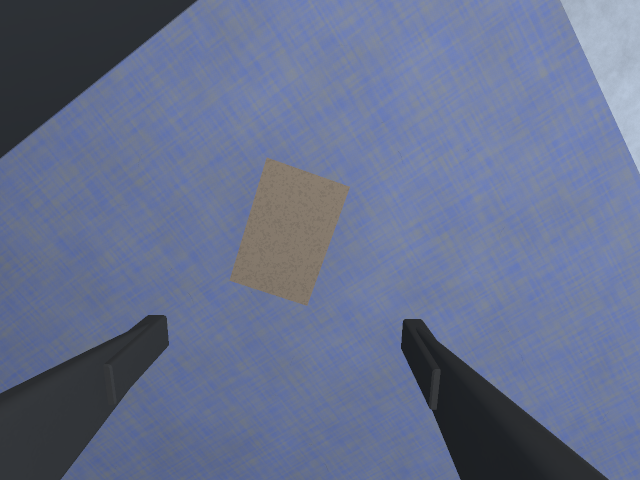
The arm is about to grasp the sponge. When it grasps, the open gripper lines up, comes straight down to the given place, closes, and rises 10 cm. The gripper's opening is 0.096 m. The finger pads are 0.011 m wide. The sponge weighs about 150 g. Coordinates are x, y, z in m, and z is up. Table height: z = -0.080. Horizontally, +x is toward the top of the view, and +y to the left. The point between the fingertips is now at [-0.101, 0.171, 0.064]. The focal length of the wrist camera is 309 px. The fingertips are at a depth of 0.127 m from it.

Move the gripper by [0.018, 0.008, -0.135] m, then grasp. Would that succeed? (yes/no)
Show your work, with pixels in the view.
Open fingertips: [235, 231] and [350, 233]
Their height above the table: 0.009 m
Way in: clear.
The fingers overlap it by 0.019 m from their tips.
Width at the pads: 0.071 m
Once gripped, the pads press on it about 15° from head-on.
Weight: about 150 g
Center of mass: [289, 232], 0.002 m horizontally from the middle of where it's gripped
The pads can hold that.
Answer: yes
